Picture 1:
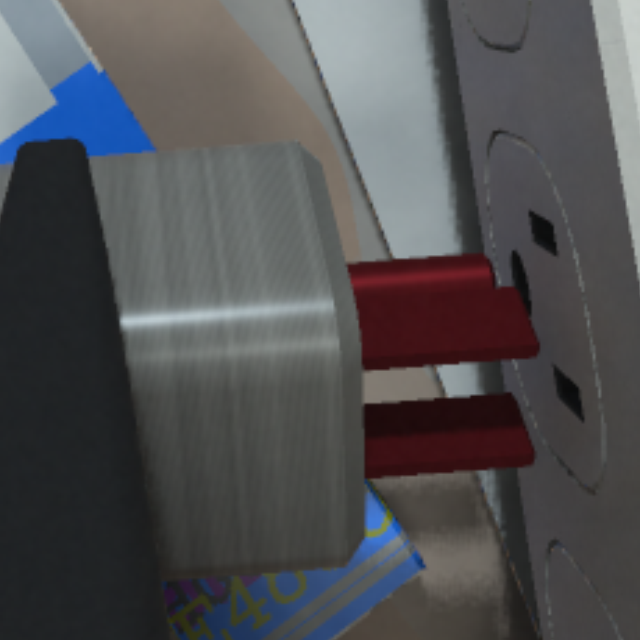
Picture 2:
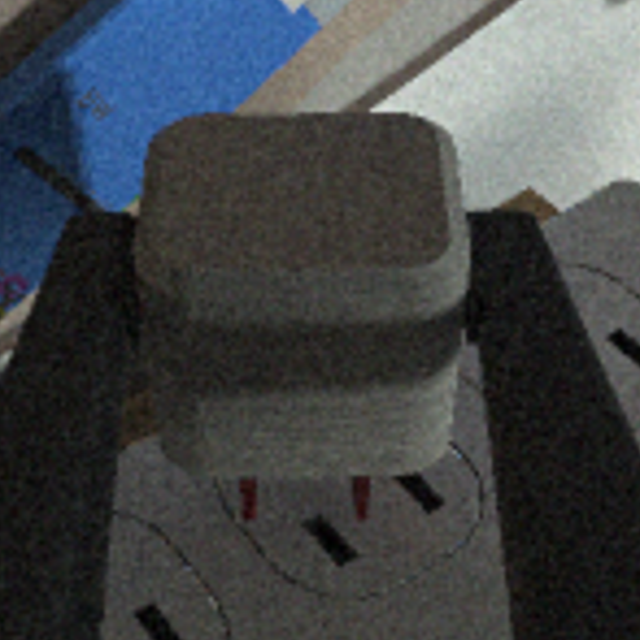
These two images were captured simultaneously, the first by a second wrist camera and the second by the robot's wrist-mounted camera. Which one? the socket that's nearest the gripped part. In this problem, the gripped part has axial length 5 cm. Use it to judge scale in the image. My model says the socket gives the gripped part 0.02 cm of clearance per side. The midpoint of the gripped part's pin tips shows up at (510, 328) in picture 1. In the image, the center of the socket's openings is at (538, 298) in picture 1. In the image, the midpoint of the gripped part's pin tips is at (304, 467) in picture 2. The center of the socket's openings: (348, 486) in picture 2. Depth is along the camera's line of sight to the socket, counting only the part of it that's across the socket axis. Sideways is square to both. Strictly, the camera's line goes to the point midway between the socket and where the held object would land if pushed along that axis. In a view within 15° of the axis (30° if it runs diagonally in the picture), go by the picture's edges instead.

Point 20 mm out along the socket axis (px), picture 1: (314, 319)
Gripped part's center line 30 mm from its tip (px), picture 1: (183, 354)
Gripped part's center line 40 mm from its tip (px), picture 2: (302, 254)
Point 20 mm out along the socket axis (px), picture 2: (349, 394)
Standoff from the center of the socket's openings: 1.9 mm
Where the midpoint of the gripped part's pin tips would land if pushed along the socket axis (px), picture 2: (304, 475)
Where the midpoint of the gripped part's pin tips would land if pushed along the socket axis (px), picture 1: (531, 326)
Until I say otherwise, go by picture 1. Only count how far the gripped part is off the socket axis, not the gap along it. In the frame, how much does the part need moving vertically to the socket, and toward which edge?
2.2 mm, toward the top edge
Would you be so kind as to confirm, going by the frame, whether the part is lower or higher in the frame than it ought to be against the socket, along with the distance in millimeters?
Lower, 2.2 mm
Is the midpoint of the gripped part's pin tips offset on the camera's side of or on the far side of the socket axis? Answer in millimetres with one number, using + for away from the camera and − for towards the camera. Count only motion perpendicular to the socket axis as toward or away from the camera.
5.0
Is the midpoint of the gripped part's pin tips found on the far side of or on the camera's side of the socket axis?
Far side
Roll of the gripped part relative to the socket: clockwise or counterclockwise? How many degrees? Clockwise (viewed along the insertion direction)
Clockwise, 34 deg
